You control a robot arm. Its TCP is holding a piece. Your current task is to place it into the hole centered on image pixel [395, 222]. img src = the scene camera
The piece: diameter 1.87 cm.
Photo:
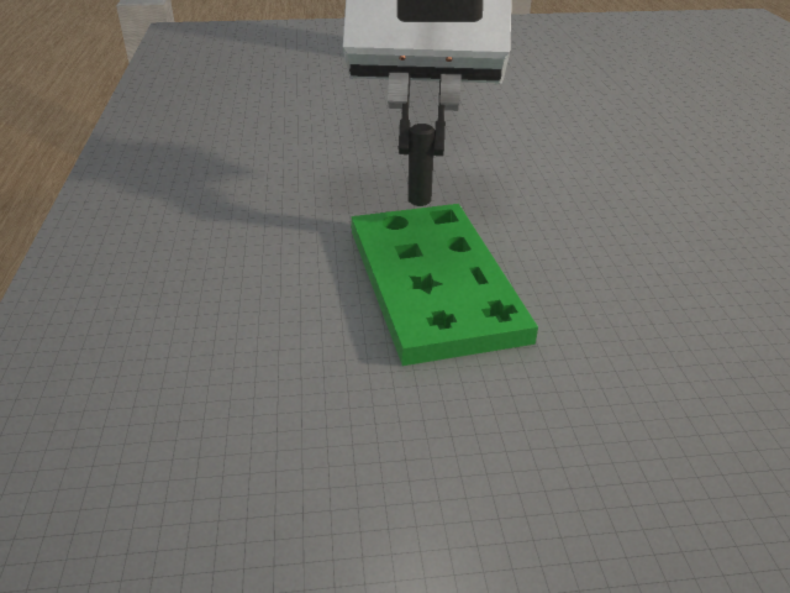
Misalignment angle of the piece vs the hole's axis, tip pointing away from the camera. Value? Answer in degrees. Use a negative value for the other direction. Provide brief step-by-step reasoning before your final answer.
If it were straight, the piece would be seen about 60° from end-on
It's seen about 62° from end-on
Its back end leans 62 - 60 = 2° away from the camera, so its tip points towards the camera
Final answer: -2

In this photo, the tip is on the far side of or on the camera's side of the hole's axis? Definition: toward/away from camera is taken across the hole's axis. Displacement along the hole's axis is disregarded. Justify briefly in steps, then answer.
Tip at [419, 201], hole at [395, 222]
Gap along the axis ≈ 17.0 mm
Pushed straight in, it lands at [418, 220]
Its miss has a component of 2.6 px away from the camera
Scale that way ≈ 0.65 px/mm
Offset = 2.6 / 0.65 = 4.0 mm
Final answer: far side

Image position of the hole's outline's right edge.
[408, 222]

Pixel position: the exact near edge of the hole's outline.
[394, 229]

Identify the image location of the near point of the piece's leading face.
[419, 206]

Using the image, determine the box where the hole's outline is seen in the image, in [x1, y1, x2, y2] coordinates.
[381, 215, 408, 229]

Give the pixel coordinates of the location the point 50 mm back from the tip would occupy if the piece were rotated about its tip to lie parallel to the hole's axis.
[421, 142]
